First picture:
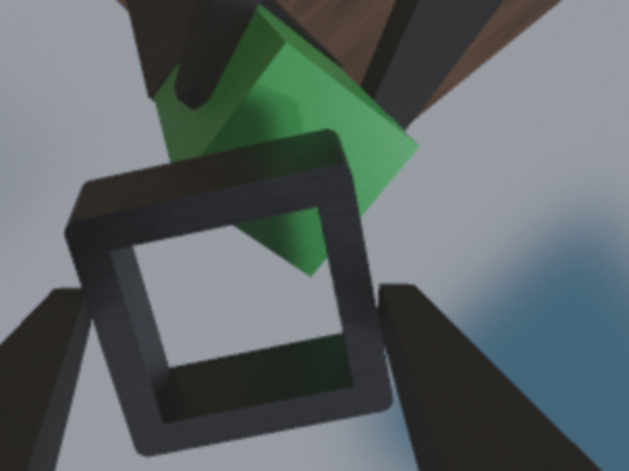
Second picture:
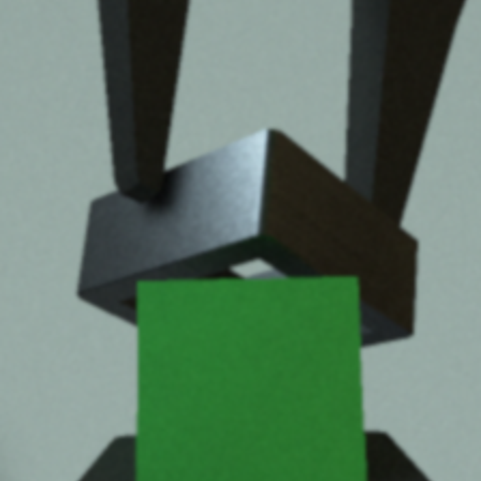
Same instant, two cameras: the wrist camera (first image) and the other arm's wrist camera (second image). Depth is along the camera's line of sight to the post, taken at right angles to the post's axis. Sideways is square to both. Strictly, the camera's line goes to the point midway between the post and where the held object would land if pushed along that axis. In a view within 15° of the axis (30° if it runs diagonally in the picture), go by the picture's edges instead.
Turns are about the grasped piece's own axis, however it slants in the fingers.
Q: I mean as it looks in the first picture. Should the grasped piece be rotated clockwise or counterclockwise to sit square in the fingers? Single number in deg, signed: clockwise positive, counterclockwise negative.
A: 12

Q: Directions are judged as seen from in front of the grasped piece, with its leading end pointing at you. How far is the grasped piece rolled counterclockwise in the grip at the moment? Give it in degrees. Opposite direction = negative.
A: -12
